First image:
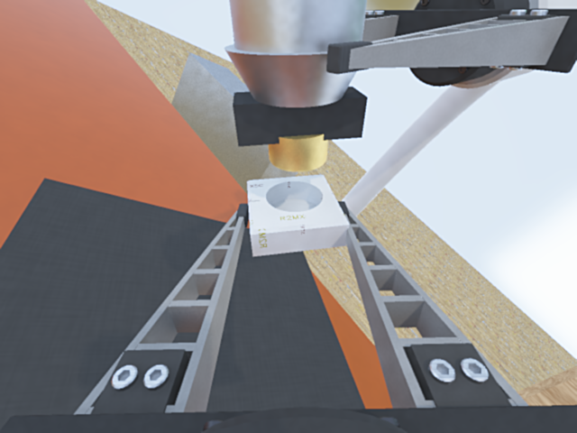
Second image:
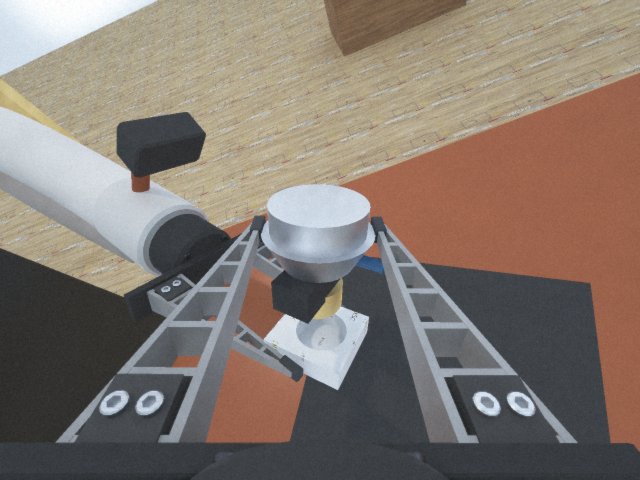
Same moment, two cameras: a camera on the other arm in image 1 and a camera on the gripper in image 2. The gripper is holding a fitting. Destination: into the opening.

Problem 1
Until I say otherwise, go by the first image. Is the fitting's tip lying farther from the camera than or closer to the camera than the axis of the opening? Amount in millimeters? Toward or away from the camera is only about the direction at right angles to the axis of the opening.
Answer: closer, 2 mm
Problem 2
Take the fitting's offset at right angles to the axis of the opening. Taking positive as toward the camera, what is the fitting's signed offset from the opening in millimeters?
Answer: +2 mm
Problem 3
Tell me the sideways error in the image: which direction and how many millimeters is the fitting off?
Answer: Right, 2 mm
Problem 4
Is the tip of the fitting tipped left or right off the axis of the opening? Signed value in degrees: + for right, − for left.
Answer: 0.8
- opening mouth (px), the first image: (294, 195)
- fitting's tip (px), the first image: (297, 158)
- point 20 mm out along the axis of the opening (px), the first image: (294, 162)
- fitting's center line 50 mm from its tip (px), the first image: (297, 42)
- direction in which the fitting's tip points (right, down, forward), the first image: [0.02, 0.80, 0.60]
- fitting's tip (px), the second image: (317, 302)
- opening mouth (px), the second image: (321, 329)
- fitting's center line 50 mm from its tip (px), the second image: (318, 228)
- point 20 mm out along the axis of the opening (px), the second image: (321, 306)
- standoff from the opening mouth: 23 mm
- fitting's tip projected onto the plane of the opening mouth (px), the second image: (316, 329)
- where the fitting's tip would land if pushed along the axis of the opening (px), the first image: (297, 197)
